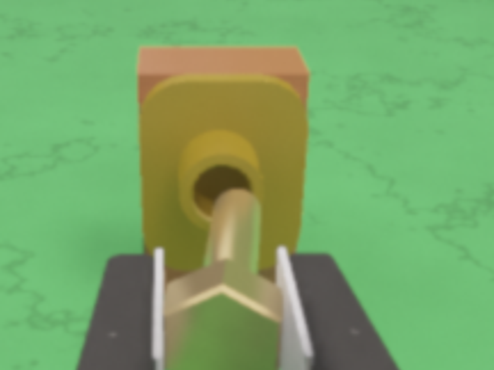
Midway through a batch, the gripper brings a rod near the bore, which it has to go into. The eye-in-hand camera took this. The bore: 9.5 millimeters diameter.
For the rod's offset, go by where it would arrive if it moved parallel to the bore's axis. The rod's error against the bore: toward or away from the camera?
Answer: Away

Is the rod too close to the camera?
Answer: No.

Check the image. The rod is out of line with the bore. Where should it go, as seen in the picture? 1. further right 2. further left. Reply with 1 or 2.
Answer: 2

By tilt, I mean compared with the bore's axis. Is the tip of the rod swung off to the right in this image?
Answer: Yes.

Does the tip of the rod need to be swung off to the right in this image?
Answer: No.
